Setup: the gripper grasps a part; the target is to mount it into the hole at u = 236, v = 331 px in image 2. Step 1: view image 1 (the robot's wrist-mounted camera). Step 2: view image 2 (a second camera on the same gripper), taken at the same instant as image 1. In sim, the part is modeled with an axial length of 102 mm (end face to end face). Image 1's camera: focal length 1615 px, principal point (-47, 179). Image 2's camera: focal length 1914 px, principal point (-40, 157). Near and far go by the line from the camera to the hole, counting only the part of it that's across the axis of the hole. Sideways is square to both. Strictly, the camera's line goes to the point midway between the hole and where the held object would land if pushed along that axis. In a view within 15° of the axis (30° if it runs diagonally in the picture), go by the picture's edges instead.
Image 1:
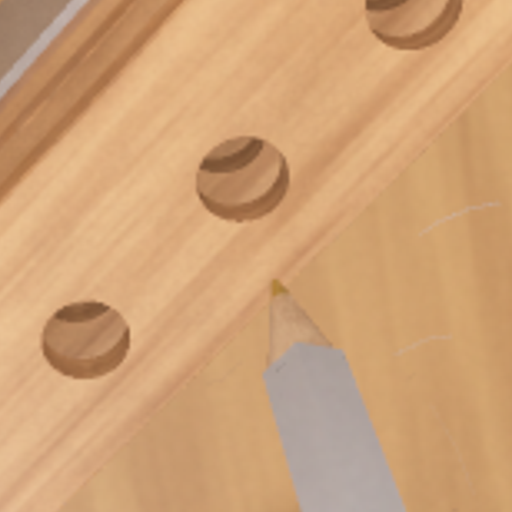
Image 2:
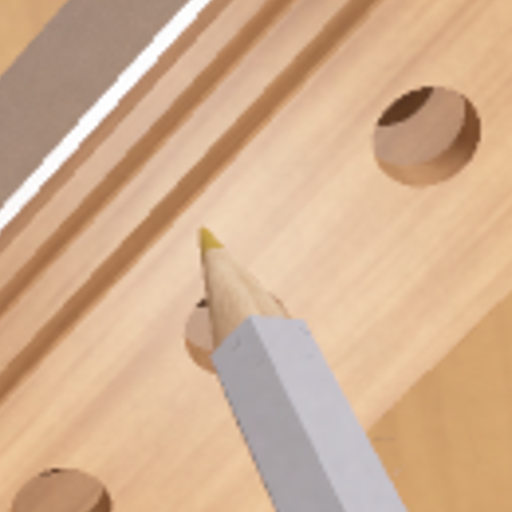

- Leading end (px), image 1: (275, 282)
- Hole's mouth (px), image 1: (242, 179)
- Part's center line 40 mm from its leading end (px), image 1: (334, 458)
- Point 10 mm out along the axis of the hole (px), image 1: (257, 214)
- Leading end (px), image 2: (202, 231)
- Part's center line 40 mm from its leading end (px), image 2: (313, 459)
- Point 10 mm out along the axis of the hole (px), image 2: (256, 381)
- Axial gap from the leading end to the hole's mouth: 1.8 mm
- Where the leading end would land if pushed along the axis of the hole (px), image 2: (199, 223)
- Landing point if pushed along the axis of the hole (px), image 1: (273, 276)

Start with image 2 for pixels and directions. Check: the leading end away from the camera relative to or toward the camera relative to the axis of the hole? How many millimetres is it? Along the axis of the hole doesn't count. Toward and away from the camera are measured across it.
Toward, 13.8 mm

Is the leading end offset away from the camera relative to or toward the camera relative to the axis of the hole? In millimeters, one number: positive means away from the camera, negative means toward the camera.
-13.8

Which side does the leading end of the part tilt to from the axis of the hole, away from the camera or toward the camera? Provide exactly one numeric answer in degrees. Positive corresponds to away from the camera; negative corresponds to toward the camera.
-2

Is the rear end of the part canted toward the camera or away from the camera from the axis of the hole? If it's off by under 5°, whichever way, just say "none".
none

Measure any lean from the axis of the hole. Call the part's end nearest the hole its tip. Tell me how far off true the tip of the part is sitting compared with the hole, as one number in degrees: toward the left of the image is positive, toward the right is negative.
2°

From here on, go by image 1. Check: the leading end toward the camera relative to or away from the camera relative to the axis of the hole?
Away
